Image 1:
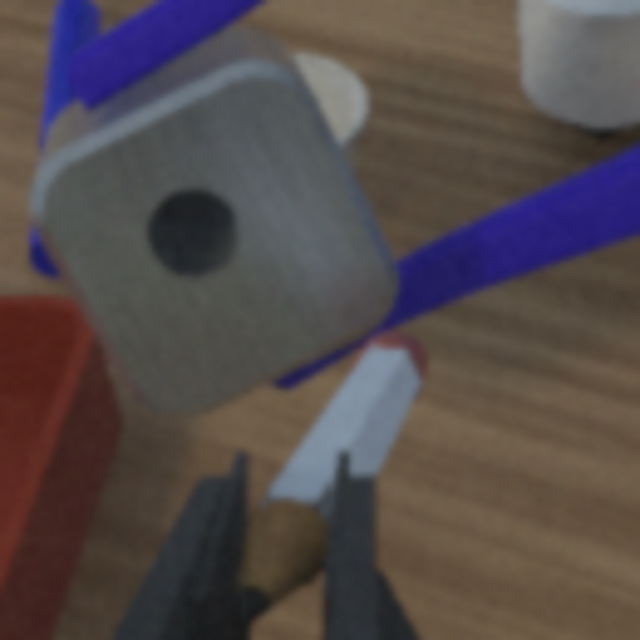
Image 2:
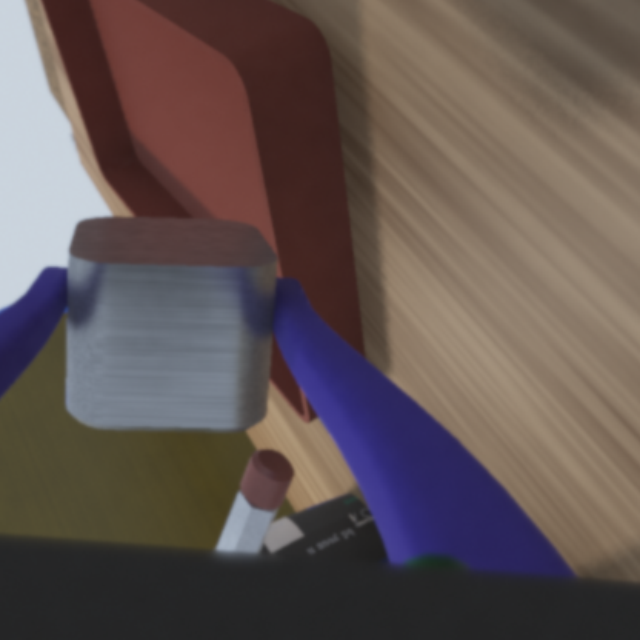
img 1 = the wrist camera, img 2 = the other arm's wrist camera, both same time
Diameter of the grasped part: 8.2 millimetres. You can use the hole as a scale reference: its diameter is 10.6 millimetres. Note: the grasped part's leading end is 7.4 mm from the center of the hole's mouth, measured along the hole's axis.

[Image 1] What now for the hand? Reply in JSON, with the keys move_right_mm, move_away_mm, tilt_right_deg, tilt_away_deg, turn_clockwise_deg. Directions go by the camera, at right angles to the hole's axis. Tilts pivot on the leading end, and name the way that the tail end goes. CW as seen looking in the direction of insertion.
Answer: {"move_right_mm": -18.1, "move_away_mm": -19.8, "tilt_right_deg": 13, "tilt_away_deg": 11, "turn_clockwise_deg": 0}
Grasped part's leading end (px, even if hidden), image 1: [395, 363]
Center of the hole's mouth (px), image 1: [193, 233]
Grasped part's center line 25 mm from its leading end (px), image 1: [364, 414]
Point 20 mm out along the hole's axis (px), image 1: [199, 280]
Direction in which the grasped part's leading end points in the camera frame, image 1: [0.13, -0.23, 0.97]
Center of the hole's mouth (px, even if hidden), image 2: [148, 385]
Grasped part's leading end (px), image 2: [274, 460]
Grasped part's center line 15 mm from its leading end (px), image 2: [249, 522]
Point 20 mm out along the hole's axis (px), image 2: [145, 477]
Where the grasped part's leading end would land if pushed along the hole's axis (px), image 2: [277, 423]
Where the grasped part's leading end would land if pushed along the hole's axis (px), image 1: [386, 344]
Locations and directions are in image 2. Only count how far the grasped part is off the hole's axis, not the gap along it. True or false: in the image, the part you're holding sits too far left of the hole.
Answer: False
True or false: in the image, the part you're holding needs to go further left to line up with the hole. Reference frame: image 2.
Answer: True
